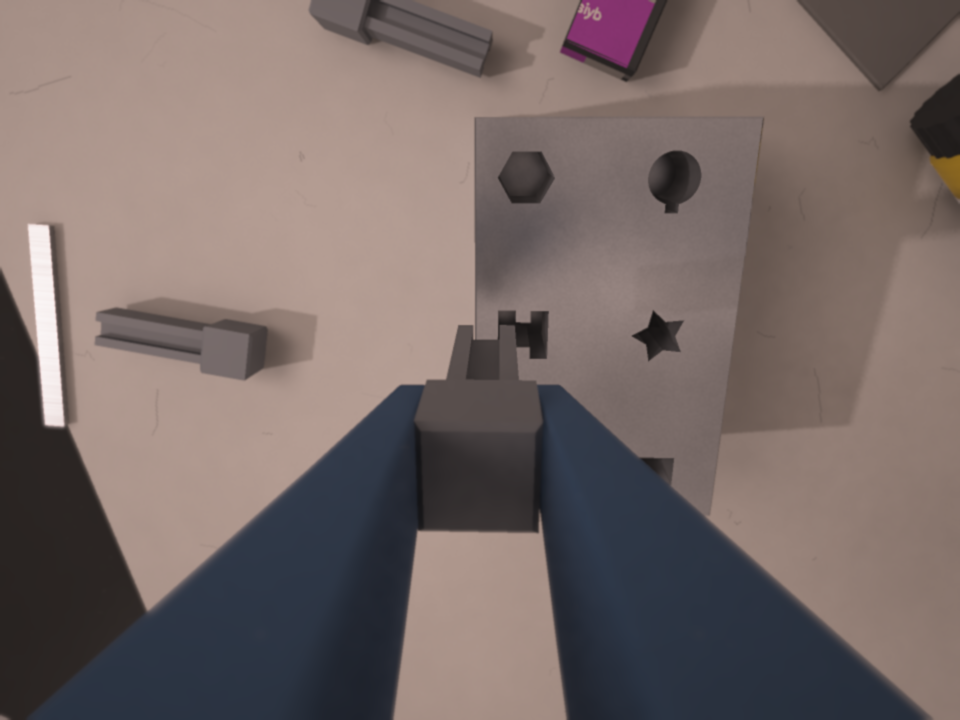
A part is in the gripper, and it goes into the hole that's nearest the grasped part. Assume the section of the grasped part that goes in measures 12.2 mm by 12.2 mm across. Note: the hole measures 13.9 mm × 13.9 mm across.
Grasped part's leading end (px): (486,351)
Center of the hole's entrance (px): (522,335)
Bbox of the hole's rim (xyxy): [497, 310, 548, 358]
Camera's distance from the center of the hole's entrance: 17.6 cm
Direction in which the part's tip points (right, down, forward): [0.03, -0.32, 0.95]
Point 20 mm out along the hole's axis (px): (525,358)

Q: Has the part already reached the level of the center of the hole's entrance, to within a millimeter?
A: No
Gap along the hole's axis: 36.6 mm
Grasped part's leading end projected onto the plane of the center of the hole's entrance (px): (489,310)

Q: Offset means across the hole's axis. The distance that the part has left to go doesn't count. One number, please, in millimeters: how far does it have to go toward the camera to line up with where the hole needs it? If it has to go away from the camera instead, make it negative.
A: -7.5 mm

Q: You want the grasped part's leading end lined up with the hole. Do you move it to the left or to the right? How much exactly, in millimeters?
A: 9.1 mm right

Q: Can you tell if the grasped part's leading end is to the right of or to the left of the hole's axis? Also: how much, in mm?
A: 9.1 mm left
